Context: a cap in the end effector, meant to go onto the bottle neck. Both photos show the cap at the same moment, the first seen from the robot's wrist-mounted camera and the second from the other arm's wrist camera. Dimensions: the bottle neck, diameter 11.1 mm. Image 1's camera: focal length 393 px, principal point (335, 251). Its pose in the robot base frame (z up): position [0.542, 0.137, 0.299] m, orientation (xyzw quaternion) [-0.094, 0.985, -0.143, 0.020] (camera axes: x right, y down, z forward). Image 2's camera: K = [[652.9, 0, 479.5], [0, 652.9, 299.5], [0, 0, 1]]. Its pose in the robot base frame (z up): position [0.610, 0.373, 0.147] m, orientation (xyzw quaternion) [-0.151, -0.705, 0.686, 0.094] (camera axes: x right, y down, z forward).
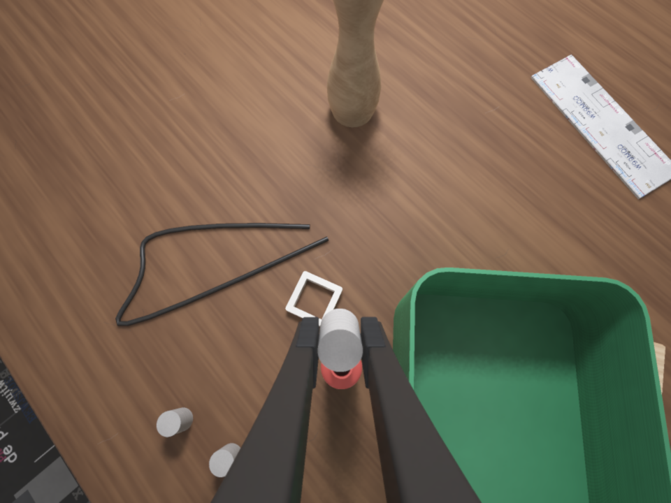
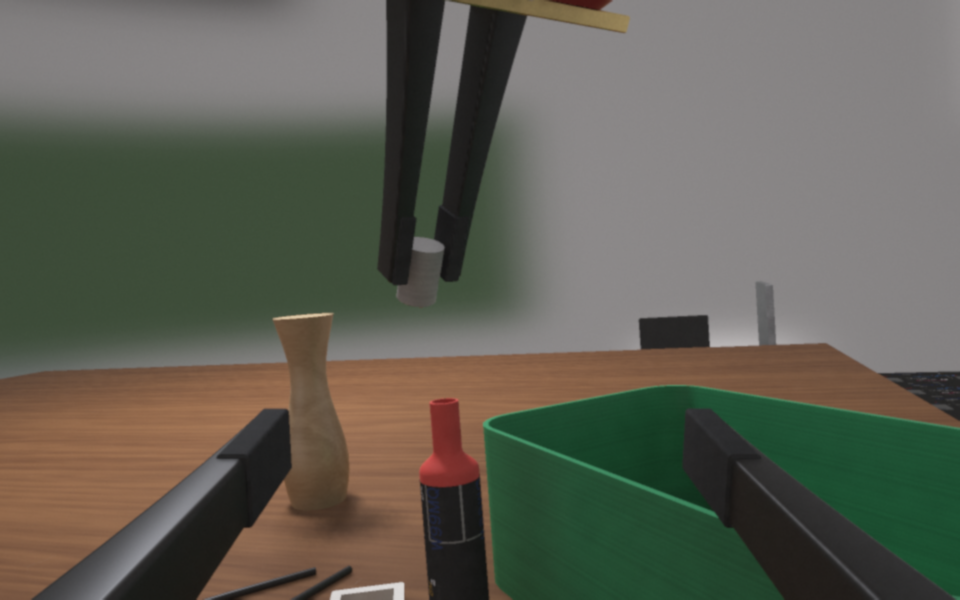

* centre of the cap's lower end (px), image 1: (339, 327)
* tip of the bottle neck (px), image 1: (341, 367)
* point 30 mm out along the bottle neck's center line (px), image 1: (341, 366)
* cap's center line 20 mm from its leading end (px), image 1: (340, 347)
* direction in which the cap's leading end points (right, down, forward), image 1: [0.00, -0.17, 0.99]
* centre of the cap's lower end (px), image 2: (416, 298)
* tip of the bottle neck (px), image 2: (443, 401)
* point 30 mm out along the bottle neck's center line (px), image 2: (437, 322)
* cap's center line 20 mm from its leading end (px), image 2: (422, 251)
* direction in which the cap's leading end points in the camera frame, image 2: [-0.17, 0.90, 0.41]
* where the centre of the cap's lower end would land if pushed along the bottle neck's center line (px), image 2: (423, 396)
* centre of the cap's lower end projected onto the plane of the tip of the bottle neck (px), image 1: (339, 334)
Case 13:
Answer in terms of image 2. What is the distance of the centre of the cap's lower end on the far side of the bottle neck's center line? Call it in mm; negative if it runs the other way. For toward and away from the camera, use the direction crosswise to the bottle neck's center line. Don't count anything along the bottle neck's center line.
13.5
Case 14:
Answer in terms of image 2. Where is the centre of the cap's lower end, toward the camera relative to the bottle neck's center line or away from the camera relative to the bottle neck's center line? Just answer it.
away
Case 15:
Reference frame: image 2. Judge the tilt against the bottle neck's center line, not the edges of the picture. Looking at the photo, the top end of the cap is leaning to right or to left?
right
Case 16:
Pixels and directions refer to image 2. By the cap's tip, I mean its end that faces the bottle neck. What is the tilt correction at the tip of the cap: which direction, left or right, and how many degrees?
Right, 11.8°
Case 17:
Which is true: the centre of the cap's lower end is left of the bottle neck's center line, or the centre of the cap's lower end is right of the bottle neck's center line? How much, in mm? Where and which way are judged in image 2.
left, 7.6 mm
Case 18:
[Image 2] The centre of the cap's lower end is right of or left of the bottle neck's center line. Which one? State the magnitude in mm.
left, 7.6 mm
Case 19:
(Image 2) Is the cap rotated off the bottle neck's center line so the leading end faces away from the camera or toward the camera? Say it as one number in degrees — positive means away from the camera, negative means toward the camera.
23.7
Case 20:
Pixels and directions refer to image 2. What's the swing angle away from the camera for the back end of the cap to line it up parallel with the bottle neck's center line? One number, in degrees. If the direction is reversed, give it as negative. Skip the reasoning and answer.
23.7
